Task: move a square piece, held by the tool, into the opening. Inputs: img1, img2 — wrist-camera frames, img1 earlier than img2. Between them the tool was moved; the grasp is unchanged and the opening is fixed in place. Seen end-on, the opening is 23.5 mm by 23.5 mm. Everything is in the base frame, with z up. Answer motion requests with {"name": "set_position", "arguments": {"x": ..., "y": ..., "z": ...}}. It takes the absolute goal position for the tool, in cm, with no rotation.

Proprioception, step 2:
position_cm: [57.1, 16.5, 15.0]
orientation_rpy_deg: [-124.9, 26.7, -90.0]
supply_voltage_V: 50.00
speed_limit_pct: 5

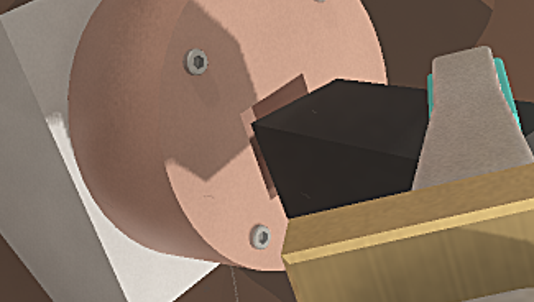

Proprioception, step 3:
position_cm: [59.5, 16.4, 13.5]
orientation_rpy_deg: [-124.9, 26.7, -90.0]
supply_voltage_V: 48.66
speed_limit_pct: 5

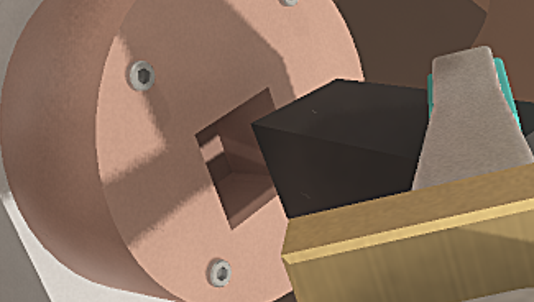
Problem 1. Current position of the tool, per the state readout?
[59.5, 16.4, 13.5]
